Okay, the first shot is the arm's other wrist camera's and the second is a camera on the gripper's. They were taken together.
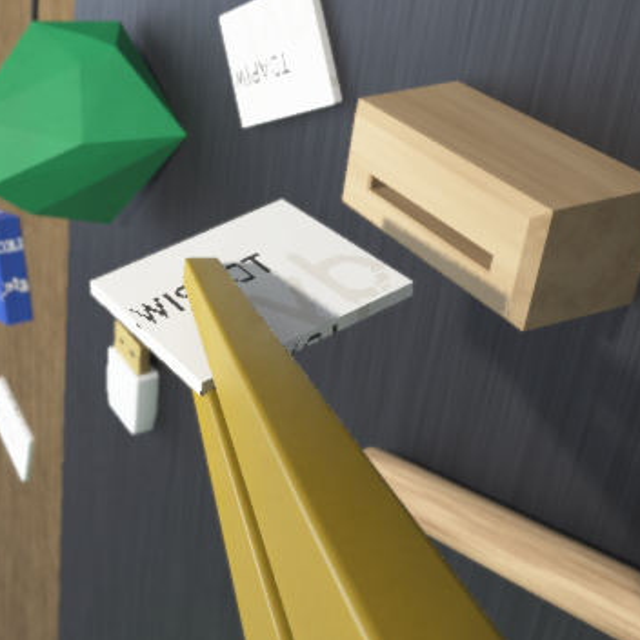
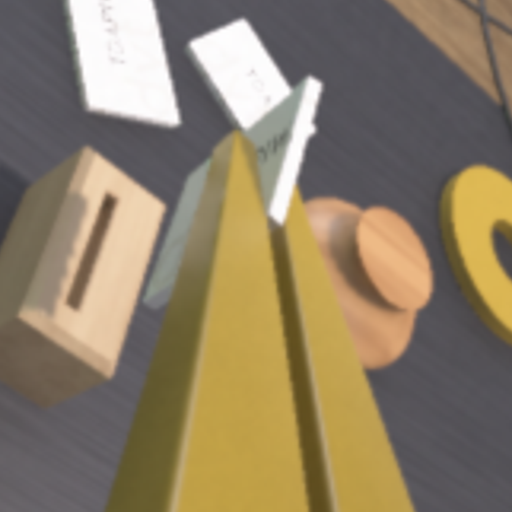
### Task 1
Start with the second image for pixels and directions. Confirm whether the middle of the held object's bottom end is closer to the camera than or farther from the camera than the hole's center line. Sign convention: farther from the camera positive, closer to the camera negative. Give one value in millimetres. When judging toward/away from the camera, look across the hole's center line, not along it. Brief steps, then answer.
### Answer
The second image: leading end at [172, 240], hole at [93, 248]
The first image: leading end at [344, 243], hole at [425, 220]
Let g be the gap along the axis, d the offset away from the second image's camera, and s the offset downward in the second image
s ≈ 5.3 mm
In the second image it looks 10.4 mm out along the axis: 0.7 g + 0.71 d - 0.01 s = 10.4
In the first image it looks 0.7 mm across the axis (down is positive): -0.92 d - 0.39 s = 0.7
Solving: g = 18.0 mm, d = -3.0 mm
=> -3.0

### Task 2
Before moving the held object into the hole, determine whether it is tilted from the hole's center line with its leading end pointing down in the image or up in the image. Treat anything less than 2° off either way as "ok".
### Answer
Down

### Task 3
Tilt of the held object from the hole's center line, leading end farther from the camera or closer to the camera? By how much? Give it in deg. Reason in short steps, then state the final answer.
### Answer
If it were straight, the held object would be seen about 48° from end-on
It's seen about 38° from end-on
Its back end leans 48 - 38 = 10° closer to the camera, so its leading end points farther from the camera
=> Farther, 10°
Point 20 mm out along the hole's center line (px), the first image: [304, 246]
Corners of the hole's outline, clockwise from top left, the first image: [370, 175], [491, 256], [487, 272], [367, 190]
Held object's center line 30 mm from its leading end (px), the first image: [155, 329]
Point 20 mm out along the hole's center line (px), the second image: [173, 198]
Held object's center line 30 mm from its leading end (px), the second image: [288, 152]
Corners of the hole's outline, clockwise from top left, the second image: [107, 190], [118, 198], [78, 311], [66, 302]
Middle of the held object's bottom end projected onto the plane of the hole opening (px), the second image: [99, 283]
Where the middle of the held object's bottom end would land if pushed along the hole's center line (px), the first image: [455, 219]
